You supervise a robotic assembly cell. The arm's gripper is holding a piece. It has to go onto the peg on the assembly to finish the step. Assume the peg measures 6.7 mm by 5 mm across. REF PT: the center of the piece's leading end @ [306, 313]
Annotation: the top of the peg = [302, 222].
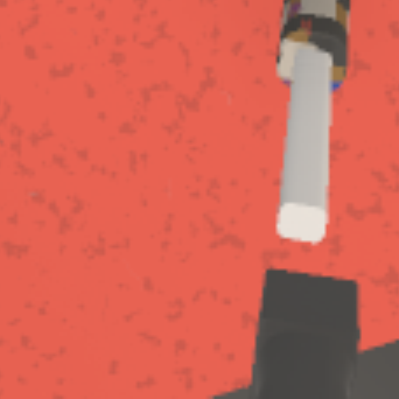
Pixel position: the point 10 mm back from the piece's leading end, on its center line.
[304, 370]
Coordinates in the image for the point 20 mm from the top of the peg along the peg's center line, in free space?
[295, 328]
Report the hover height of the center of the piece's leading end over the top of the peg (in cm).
1.59
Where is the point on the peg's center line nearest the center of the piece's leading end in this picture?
[296, 303]
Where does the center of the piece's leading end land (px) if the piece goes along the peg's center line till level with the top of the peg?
[311, 231]
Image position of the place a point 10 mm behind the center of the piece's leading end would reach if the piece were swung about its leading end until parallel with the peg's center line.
[303, 375]
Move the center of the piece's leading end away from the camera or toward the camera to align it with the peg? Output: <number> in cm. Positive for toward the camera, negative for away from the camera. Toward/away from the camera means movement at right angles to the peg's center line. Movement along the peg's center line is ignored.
+0.11
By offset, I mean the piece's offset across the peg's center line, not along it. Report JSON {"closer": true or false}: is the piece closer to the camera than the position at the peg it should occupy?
{"closer": false}
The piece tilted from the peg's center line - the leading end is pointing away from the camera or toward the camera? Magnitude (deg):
2.9° away
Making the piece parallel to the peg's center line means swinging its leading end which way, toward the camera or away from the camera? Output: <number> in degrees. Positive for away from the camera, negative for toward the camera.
-2.9
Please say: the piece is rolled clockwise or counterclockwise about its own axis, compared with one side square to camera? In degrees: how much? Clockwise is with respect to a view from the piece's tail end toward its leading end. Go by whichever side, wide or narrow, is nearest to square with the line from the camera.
5.8° clockwise
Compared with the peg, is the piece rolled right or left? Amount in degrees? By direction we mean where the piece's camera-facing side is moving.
1.2° left
